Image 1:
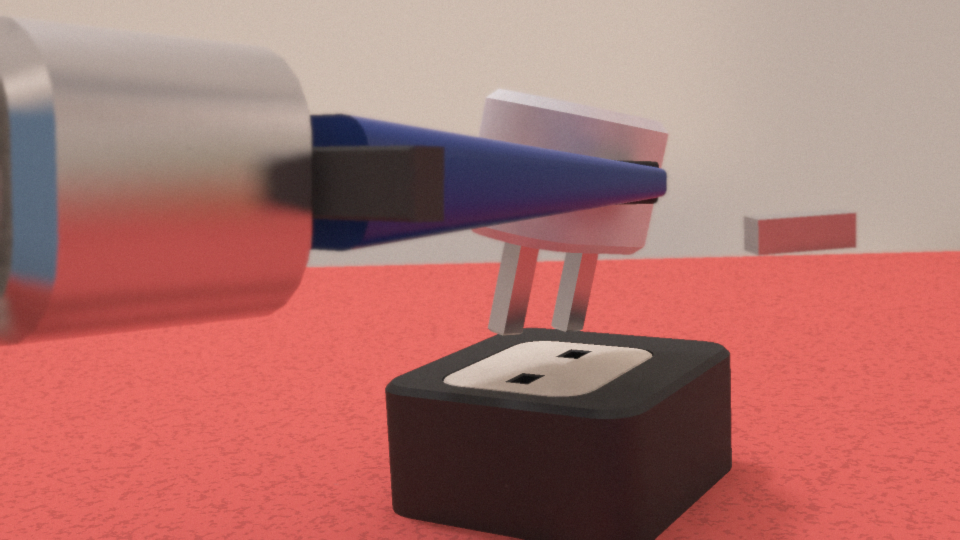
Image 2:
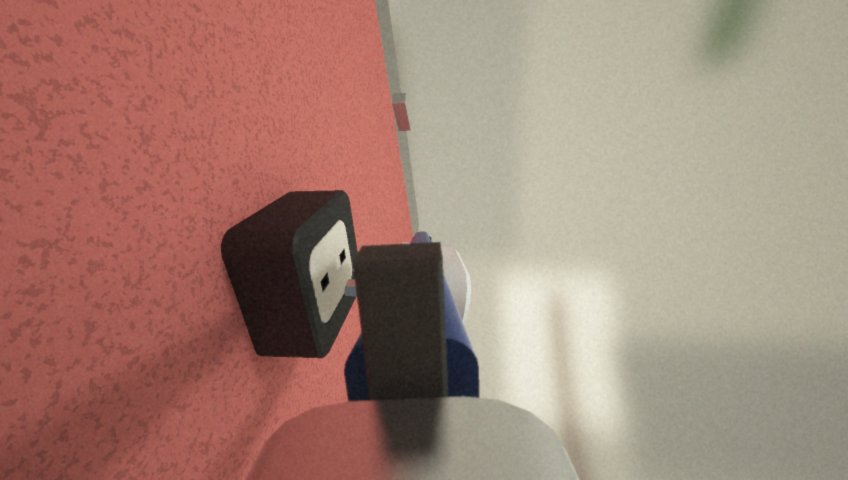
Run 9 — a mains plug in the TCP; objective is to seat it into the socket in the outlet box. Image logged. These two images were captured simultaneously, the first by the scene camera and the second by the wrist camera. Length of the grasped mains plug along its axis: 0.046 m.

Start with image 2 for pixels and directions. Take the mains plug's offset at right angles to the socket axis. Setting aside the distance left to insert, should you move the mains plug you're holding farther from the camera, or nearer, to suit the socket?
Farther
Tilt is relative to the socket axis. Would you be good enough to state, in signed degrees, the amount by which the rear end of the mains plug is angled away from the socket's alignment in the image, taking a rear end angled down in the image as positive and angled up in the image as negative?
+5°
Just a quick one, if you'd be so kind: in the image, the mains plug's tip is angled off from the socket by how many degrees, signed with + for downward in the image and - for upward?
-5°
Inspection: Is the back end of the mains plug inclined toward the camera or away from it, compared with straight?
The back end is inclined 13° away from the camera.
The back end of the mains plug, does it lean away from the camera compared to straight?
Yes
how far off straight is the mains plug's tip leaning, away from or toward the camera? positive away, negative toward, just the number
-13°
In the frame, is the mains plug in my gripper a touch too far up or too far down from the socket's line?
down
